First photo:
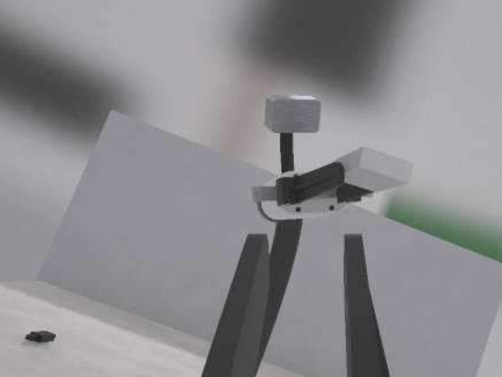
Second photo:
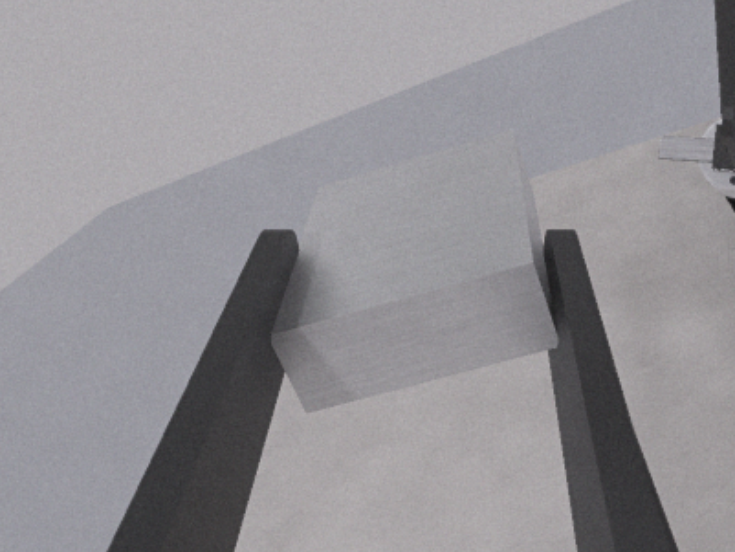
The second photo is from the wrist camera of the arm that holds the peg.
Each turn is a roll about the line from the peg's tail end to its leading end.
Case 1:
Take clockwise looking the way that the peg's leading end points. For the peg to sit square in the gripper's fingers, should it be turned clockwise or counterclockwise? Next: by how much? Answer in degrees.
18 degrees clockwise
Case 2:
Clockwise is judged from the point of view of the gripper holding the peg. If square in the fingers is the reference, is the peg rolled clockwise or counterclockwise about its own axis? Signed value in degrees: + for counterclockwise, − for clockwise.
18
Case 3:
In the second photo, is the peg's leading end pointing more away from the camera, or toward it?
away
